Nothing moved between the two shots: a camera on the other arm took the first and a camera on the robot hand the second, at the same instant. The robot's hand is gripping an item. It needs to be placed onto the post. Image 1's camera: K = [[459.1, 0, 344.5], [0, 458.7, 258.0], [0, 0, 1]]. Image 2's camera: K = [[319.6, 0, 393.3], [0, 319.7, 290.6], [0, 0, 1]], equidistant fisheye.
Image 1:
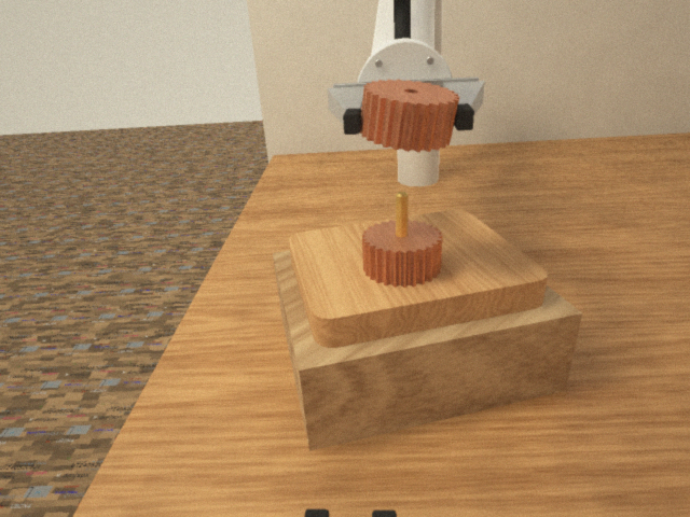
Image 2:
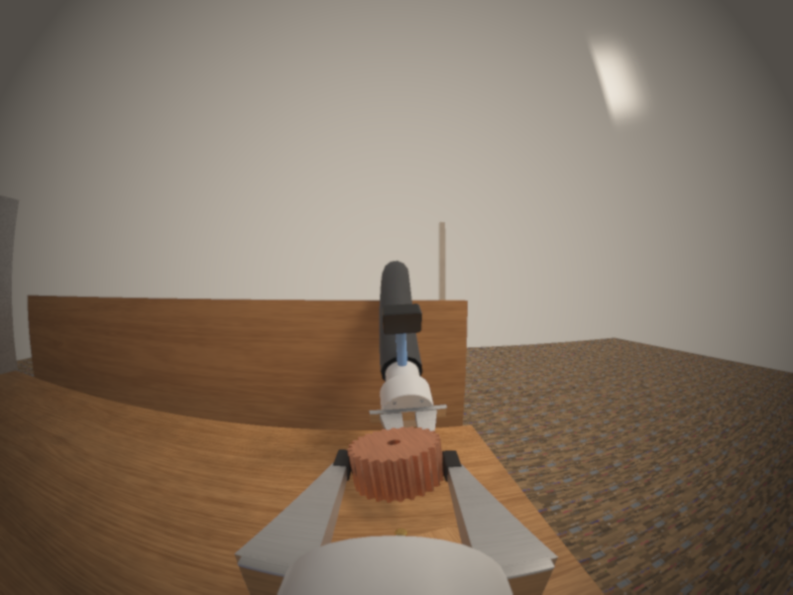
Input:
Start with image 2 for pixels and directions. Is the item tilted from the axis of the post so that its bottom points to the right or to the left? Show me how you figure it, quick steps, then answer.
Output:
Bottom at (399, 479)
20 mm back along its center line: (394, 447)
If it were straight, that would be at (399, 448)
The difference has a component of 5.5 px to the left
At about 1.94 px/mm, that's 5.5 / 1.94 = 2.8 mm
Its back end leans asin(2.8 / 20) = 8° that way, so its bottom points to the right
=> Right
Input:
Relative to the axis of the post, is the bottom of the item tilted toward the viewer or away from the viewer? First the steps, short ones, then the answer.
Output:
If it were straight, the item would be seen about 56° from end-on
It's seen about 62° from end-on
Its back end leans 62 - 56 = 6° away from the viewer, so its bottom points toward the viewer
=> Toward
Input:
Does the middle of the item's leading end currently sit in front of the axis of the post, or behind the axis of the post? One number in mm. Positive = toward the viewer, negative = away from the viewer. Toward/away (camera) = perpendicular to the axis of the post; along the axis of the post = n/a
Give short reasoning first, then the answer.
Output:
Image 2: bottom at (399, 479), post at (401, 531)
Image 1: bottom at (404, 135), post at (401, 192)
Let g be the gap along the axis, d the offset away from image 2's camera, and s the offset to the right in image 2
s ≈ -1.5 mm
In image 2 it looks 29.1 mm out along the axis: 0.73 g + 0.69 d = 29.1
In image 1 it looks 30.3 mm out along the axis: 0.94 g - 0.33 d = 30.3
Solving: g = 34.3 mm, d = 5.9 mm
=> -5.9
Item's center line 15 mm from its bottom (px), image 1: (409, 106)
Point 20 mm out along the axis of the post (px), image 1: (401, 158)
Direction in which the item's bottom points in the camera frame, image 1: [-0.08, 0.83, 0.56]
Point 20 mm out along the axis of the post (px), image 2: (401, 505)
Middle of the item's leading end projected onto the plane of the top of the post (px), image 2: (398, 524)
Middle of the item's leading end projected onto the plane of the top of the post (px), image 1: (404, 196)
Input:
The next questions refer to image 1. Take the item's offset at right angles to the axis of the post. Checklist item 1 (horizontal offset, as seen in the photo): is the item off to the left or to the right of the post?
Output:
Right
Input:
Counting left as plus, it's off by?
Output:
-1.5 mm
